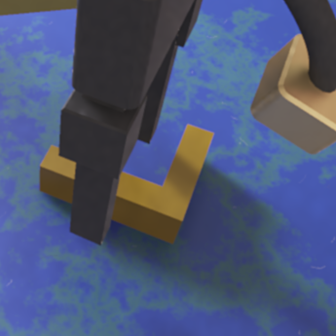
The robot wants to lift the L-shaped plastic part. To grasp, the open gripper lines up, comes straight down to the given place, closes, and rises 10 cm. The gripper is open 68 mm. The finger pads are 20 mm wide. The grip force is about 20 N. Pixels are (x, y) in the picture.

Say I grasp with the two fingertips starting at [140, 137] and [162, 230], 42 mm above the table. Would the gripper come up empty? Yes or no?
Yes
